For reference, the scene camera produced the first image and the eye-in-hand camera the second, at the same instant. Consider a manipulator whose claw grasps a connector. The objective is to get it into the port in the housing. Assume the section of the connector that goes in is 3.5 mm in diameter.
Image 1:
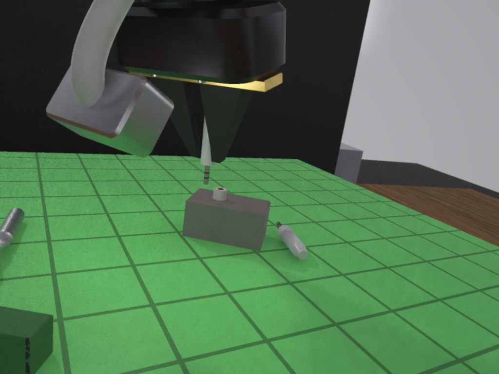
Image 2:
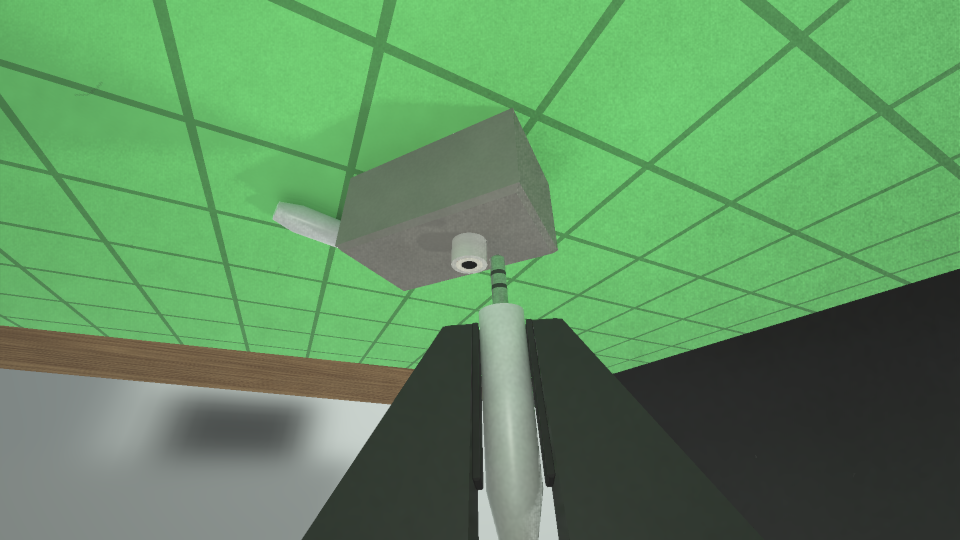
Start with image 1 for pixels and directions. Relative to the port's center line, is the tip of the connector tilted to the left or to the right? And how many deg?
Right, 1°
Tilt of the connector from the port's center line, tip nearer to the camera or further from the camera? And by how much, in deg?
Nearer, 1°
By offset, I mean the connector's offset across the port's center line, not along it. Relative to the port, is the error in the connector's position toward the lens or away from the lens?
Toward the lens
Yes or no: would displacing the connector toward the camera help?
No
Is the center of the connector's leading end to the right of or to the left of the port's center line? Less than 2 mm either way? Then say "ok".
Left
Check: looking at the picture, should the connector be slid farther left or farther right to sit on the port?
Farther right
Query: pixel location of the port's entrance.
x=220, y=189
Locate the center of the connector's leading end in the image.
x=205, y=184
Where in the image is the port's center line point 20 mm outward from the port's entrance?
x=224, y=161
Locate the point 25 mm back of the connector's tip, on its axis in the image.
x=209, y=148
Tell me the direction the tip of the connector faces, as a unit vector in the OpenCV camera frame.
[-0.11, 0.96, 0.26]
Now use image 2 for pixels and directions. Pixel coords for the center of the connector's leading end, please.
x=496, y=257
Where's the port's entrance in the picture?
x=469, y=265
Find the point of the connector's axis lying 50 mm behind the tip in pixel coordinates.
x=516, y=514
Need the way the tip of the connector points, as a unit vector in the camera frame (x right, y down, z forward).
[-0.04, -0.87, 0.50]
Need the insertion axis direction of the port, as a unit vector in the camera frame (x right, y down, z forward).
[-0.01, -0.87, 0.50]
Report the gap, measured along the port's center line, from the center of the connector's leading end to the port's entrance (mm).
2.9 mm
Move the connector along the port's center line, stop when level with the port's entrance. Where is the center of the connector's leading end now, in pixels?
x=496, y=246
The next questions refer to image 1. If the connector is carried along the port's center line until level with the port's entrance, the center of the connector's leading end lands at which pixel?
x=205, y=188
